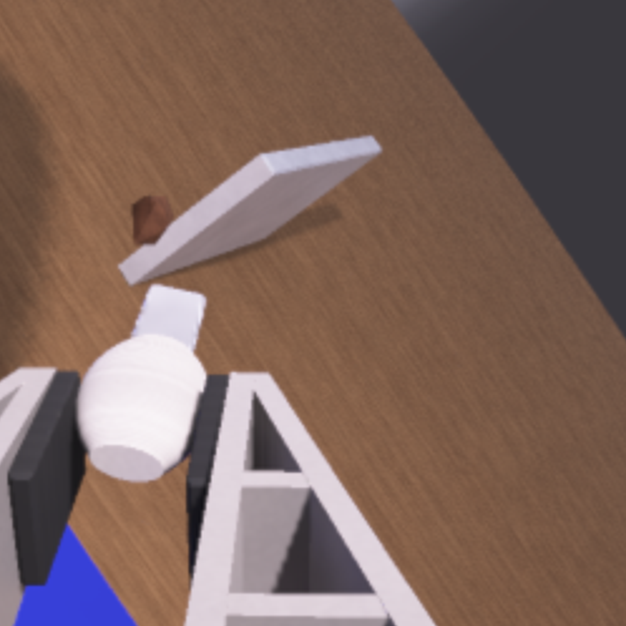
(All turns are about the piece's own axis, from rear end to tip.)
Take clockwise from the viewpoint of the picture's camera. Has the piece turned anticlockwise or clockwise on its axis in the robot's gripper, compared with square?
clockwise

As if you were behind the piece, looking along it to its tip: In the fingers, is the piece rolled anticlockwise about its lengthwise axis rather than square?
no

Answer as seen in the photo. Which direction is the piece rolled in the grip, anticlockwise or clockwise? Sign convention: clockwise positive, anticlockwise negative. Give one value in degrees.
12

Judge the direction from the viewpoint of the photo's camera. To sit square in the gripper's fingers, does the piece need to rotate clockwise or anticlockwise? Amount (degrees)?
anticlockwise, 12°
